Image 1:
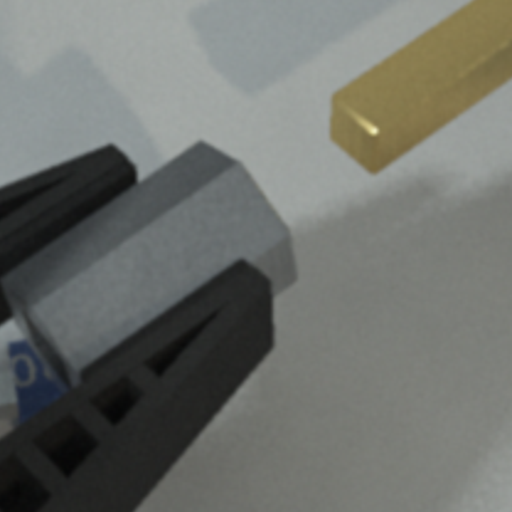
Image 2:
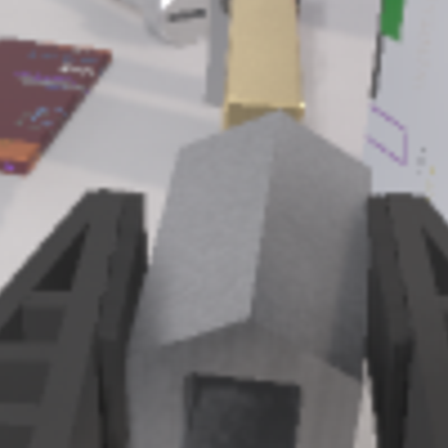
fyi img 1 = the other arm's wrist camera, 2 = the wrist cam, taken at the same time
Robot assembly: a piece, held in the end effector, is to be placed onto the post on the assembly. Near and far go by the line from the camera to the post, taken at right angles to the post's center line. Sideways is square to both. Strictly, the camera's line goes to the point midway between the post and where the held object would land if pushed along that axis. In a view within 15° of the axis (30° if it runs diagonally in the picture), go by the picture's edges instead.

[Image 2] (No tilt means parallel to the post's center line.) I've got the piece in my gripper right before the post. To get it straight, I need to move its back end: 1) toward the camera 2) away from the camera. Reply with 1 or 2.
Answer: 1

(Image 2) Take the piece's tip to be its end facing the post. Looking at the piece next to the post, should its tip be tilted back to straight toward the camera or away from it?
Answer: Its tip should be tilted back away from the camera.

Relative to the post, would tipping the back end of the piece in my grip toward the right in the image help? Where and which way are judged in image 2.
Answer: Yes

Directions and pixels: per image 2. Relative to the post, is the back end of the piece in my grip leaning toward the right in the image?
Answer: No

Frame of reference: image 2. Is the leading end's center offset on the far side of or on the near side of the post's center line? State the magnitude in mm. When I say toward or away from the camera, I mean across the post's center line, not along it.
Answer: 1 mm to the near side

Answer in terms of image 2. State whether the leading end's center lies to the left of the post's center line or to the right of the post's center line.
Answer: Right

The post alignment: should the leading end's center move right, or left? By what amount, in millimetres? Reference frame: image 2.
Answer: 1 mm left

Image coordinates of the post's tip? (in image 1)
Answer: (350, 136)

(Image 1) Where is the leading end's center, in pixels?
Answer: (250, 208)

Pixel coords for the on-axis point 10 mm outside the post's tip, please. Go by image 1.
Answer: (297, 173)

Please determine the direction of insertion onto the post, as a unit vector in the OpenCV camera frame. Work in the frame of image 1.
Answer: [0.77, -0.45, 0.45]

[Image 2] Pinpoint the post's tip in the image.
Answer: (260, 138)

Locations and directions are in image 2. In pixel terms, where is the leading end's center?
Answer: (271, 202)

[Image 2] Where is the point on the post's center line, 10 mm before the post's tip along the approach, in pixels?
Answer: (260, 174)

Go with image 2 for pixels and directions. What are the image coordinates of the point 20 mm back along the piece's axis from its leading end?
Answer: (253, 324)

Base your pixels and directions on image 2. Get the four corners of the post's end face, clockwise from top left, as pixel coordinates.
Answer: (228, 103), (299, 108), (293, 173), (222, 168)

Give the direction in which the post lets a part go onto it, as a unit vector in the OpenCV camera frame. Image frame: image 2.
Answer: [0.00, -0.42, 0.91]

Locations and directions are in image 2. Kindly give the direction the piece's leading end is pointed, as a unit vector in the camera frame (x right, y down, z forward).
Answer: [0.08, -0.54, 0.84]

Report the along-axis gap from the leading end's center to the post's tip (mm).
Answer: 19

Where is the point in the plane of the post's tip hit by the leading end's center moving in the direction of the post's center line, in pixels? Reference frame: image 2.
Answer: (270, 130)

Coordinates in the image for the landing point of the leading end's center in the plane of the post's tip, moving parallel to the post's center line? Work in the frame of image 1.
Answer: (356, 135)
